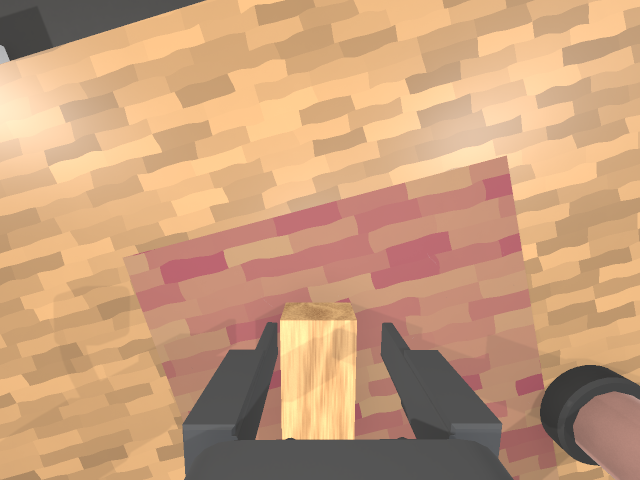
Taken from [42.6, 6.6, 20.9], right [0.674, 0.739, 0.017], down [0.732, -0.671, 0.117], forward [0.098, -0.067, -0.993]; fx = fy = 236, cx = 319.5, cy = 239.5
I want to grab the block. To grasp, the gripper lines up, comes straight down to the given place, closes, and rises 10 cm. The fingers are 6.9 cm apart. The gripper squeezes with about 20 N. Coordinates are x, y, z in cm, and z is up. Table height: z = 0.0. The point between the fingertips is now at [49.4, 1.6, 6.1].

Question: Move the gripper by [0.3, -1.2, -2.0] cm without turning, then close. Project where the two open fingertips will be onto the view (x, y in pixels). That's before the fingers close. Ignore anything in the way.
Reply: [273, 337] and [365, 338]

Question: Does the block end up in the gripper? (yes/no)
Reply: no

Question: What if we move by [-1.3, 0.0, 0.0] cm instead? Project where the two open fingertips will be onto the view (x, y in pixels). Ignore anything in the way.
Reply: [263, 325] and [368, 325]

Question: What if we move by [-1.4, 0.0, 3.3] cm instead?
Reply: [248, 354] and [381, 354]

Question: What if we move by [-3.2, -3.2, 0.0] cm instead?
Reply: [208, 336] and [312, 337]

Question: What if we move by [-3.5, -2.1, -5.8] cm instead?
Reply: [243, 292] and [320, 292]
